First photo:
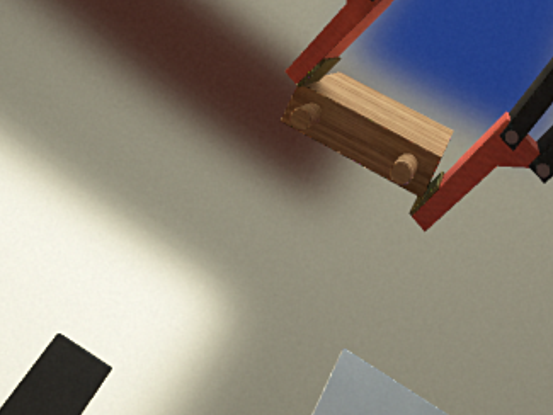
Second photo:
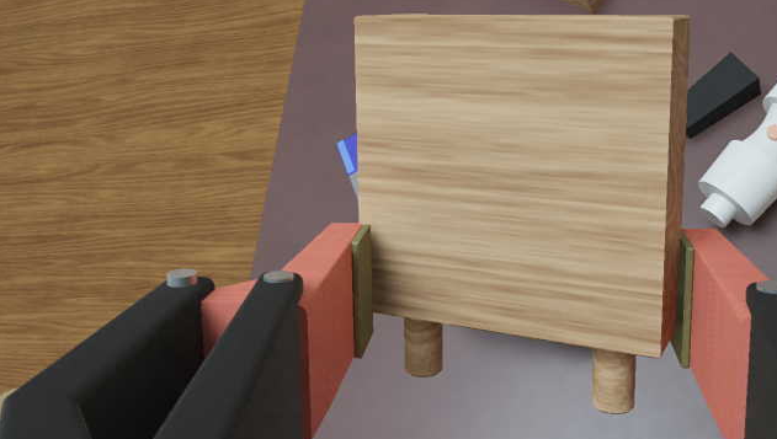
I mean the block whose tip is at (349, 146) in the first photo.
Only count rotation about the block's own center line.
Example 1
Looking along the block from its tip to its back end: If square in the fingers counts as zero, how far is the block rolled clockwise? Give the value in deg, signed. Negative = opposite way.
-20.1

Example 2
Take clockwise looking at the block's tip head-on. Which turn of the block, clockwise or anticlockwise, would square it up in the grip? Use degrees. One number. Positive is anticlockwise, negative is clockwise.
-20.1

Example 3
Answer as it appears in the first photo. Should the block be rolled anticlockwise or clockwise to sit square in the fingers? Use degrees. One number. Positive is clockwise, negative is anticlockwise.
20.1
